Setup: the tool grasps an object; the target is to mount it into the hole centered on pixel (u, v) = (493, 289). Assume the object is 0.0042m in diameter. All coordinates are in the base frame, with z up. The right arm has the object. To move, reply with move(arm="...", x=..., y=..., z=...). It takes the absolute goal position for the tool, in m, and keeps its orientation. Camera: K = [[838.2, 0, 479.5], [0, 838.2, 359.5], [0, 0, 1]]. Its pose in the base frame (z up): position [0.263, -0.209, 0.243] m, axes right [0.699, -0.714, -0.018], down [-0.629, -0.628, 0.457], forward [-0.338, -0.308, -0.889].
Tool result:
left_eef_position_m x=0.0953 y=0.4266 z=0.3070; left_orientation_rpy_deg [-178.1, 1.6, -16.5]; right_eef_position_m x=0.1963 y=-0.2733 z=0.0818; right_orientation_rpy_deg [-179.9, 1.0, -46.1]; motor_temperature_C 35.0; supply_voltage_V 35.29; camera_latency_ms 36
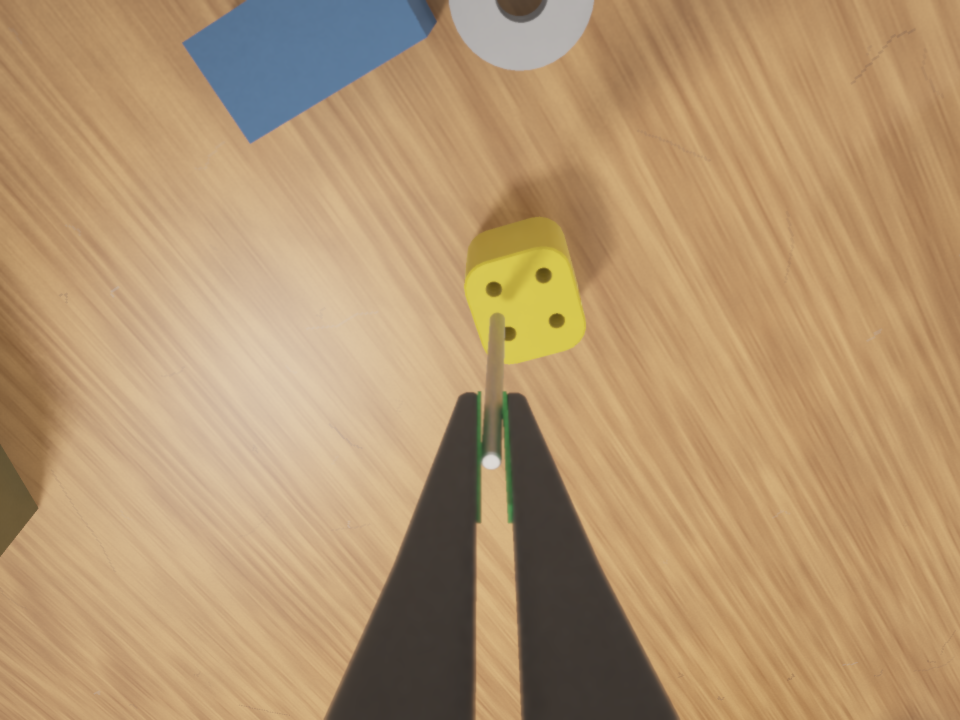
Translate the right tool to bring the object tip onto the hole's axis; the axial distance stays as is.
move(arm="right", x=0.1997, y=-0.2685, z=0.0818)

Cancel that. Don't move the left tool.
move(arm="left", x=0.0953, y=0.4266, z=0.3070)
